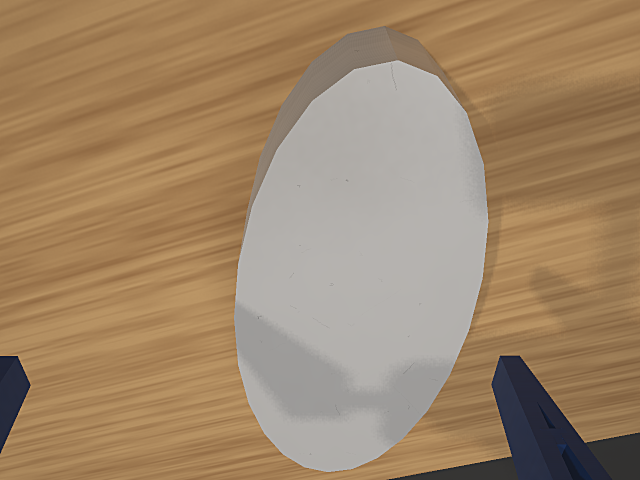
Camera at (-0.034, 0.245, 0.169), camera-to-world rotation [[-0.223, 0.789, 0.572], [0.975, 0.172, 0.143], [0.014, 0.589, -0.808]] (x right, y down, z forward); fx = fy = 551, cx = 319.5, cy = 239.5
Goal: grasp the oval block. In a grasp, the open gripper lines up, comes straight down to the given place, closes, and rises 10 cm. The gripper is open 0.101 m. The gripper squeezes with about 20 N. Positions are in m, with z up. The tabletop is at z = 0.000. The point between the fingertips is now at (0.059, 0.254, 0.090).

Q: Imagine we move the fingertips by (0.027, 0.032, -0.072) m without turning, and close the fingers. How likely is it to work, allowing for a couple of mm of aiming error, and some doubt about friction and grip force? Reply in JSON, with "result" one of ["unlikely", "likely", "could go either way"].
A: {"result": "likely"}

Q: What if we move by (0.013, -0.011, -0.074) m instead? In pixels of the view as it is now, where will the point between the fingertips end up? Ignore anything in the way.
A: (239, 217)

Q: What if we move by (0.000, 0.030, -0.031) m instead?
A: (380, 295)

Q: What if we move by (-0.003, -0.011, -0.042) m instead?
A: (235, 235)

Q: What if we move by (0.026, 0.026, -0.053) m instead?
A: (339, 306)

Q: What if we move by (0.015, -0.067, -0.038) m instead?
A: (18, 262)

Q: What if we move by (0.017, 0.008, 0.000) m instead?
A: (284, 422)

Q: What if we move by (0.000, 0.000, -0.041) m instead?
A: (272, 253)
